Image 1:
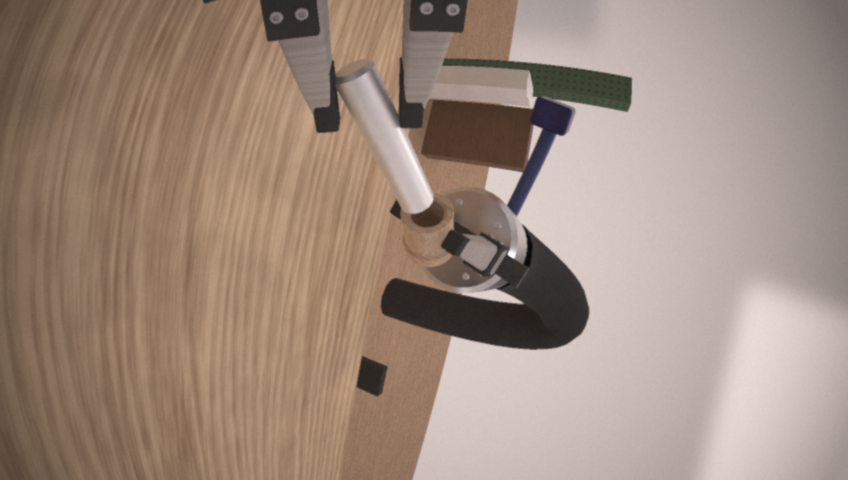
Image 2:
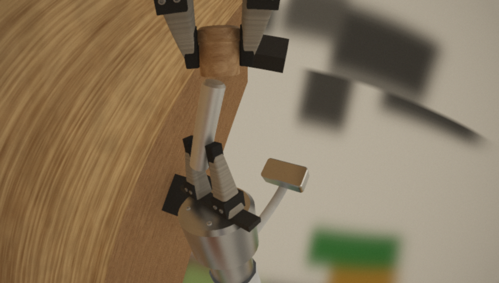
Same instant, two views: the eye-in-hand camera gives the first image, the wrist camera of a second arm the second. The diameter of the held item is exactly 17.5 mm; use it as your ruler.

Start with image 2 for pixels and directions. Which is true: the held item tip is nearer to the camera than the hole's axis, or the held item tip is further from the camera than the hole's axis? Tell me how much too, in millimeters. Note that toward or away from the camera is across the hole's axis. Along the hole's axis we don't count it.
1.7 mm further
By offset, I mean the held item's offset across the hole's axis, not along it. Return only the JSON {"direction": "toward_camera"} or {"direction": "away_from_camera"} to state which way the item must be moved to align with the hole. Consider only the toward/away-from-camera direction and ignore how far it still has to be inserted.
{"direction": "toward_camera"}
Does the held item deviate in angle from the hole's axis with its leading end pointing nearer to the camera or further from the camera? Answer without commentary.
nearer
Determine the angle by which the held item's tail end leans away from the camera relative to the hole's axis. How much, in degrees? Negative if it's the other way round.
7
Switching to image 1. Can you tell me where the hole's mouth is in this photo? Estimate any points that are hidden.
(427, 211)
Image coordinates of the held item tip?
(418, 203)
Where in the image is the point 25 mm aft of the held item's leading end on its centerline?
(400, 167)
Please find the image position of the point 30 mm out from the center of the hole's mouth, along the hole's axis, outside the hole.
(423, 170)
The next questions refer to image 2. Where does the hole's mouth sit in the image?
(219, 74)
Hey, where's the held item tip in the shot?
(214, 81)
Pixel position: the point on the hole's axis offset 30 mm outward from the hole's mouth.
(221, 114)
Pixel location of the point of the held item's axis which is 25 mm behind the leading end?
(208, 113)
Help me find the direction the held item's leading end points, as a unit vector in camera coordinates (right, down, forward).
[0.26, -0.83, -0.49]
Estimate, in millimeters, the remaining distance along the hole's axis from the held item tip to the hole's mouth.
5.3 mm
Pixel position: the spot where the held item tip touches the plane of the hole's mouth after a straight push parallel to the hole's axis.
(214, 74)
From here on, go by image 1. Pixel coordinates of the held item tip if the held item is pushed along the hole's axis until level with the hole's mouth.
(419, 209)
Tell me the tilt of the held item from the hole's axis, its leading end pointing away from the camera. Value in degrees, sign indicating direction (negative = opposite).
-6
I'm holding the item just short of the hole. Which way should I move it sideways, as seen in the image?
Right.
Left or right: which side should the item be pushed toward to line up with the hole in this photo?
right
